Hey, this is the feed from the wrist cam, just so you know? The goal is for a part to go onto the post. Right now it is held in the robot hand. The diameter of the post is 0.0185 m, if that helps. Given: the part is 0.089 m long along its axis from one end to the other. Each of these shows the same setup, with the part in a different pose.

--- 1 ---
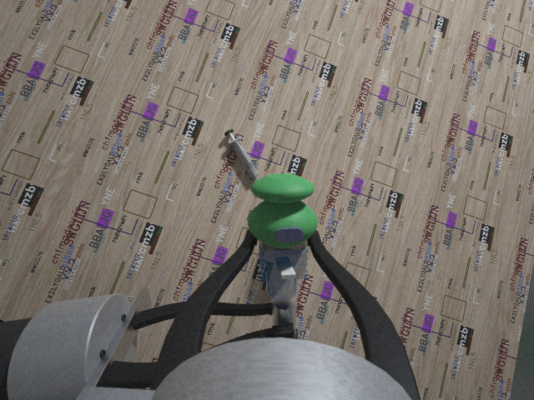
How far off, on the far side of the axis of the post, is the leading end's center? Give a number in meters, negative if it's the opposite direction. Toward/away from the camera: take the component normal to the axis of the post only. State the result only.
0.0014

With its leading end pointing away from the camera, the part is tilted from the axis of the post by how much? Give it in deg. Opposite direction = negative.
0

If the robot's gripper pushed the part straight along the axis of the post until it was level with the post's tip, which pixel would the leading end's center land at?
(281, 300)

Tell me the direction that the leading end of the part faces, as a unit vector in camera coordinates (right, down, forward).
[0.01, 0.97, 0.26]

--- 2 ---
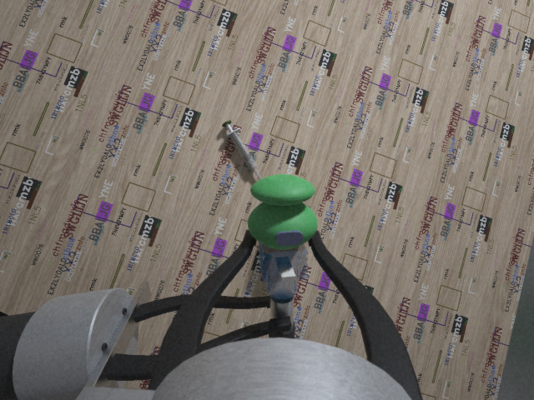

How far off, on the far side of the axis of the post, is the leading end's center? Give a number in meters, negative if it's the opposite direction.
0.0000

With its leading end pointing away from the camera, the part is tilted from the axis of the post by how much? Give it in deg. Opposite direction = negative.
0

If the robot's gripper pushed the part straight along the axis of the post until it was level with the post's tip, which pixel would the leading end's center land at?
(281, 295)

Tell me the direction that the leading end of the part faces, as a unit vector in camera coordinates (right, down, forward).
[0.01, 0.95, 0.31]
